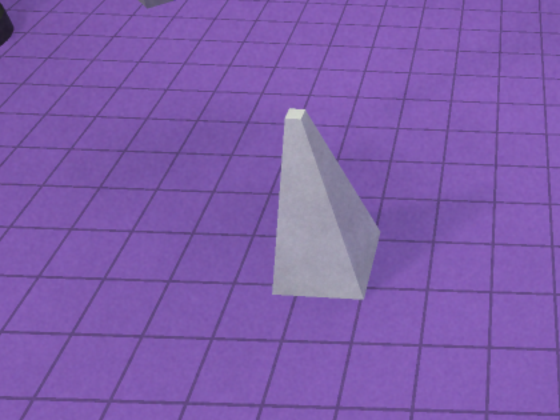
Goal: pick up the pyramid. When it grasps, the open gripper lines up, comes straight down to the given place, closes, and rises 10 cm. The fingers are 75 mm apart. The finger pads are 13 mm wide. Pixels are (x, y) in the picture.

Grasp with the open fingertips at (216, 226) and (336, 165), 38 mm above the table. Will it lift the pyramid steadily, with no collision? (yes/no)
no
